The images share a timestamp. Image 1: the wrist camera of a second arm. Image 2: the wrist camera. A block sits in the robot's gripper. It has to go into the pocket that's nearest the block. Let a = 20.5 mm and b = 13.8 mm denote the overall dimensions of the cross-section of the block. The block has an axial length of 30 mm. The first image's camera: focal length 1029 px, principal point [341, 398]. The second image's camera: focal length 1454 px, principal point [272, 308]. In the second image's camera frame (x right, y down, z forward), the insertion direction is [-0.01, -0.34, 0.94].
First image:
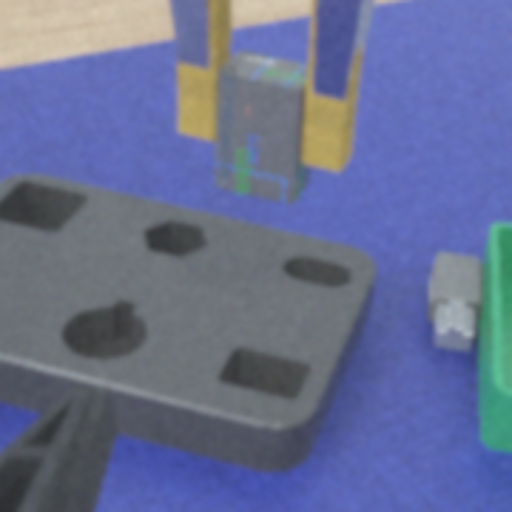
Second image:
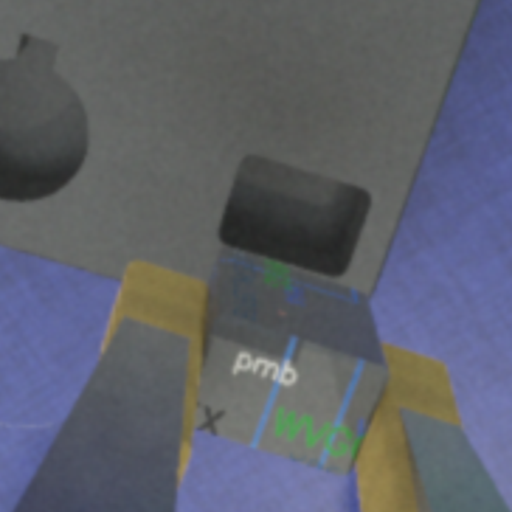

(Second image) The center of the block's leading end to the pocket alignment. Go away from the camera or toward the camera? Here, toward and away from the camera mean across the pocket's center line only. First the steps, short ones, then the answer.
The second image: leading end at [278, 316], pocket at [294, 217]
The first image: leading end at [262, 185], pocket at [264, 372]
Let g be the gap along the axis, d the offset away from the second image's camera, and s the offset to the right in the second image
s ≈ -3.2 mm
In the second image it looks 12.7 mm out along the axis: 0.28 g + 0.96 d + 0.02 s = 12.7
In the first image it looks 45.8 mm out along the axis: 0.76 g - 0.64 d + 0.06 s = 45.8
Solving: g = 57.6 mm, d = -3.5 mm
Answer: away
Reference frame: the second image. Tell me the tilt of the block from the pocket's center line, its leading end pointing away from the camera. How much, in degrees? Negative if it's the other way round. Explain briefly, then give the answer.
Leading end at [278, 316]
20 mm back along its center line: [282, 368]
If it were straight, that would be at [280, 375]
The difference has a component of 6.5 px toward the camera
At about 7.92 px/mm, that's 6.5 / 7.92 = 0.8 mm
Its back end leans asin(0.8 / 20) = 2° that way, so its leading end points away from the camera
Answer: 2
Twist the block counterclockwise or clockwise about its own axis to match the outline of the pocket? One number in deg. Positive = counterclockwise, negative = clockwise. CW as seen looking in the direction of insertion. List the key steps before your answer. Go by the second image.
Across its leading end, its midline runs from [208, 293] to [347, 339]
Matched to the pocket, that would run from [207, 295] to [348, 337]
So it's rolled about 2° clockwise
Answer: 2
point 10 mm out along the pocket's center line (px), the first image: [266, 345]
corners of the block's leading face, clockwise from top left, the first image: [234, 166], [307, 183], [291, 205], [215, 187]
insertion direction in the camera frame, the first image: [-0.10, 0.75, 0.66]
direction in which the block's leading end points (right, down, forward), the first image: [-0.10, 0.77, 0.63]
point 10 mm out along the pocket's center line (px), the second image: [295, 234]
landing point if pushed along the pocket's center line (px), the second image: [274, 198]
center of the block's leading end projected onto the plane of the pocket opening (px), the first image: [253, 364]
